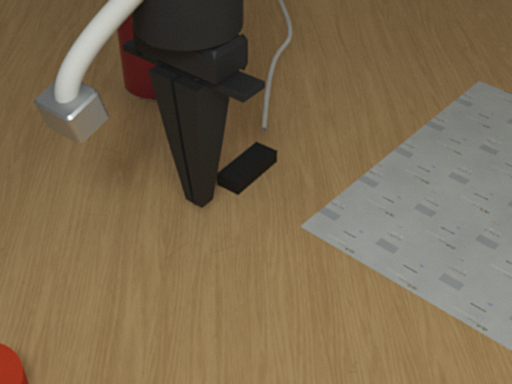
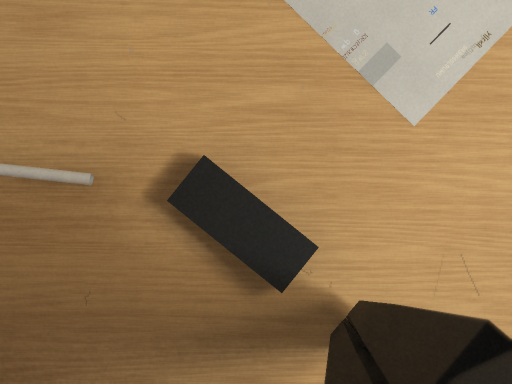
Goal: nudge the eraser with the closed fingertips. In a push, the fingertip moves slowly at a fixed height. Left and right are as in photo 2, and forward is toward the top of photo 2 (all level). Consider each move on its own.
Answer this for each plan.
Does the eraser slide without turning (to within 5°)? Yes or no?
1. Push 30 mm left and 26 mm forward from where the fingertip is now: Yes
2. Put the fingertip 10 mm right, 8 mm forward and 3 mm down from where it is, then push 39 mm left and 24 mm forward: Yes
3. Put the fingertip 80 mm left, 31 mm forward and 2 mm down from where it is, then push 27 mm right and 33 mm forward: No
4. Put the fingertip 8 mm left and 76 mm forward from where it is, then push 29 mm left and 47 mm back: No
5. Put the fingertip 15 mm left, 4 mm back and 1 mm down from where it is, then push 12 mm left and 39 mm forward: No
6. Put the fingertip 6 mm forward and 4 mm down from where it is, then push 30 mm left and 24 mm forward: Yes
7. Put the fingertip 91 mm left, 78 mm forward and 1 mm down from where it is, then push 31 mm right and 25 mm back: Yes
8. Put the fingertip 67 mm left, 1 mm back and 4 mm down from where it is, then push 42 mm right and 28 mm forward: No
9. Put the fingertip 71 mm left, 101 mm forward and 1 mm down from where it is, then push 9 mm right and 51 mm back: No
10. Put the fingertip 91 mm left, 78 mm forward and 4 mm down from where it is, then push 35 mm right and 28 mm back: Yes
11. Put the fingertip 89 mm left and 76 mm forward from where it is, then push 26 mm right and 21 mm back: Yes
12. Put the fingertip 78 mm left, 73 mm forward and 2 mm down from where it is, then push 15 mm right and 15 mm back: Yes
